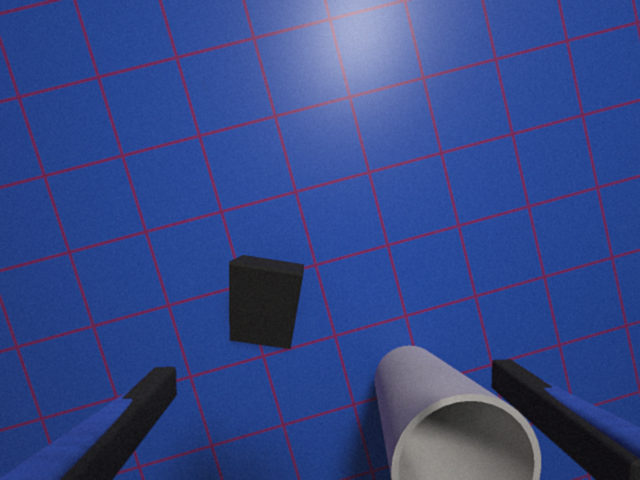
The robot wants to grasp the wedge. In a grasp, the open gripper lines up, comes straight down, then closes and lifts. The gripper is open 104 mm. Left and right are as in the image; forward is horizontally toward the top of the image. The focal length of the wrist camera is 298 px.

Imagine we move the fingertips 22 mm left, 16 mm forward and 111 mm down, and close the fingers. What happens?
It's held firmly, and lifts cleanly.

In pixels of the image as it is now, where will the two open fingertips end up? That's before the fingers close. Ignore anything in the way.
(213, 274) and (363, 273)

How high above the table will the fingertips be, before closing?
19 mm

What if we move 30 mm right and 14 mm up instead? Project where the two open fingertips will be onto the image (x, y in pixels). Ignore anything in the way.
(265, 404) and (617, 394)

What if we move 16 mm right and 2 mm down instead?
(228, 377) and (531, 370)

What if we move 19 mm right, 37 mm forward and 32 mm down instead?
(253, 257) and (491, 255)

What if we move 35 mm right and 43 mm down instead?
(293, 331) and (507, 328)

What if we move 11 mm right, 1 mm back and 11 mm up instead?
(200, 401) and (547, 392)

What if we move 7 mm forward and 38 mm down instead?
(213, 322) and (440, 319)

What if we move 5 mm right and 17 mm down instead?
(210, 357) and (476, 351)
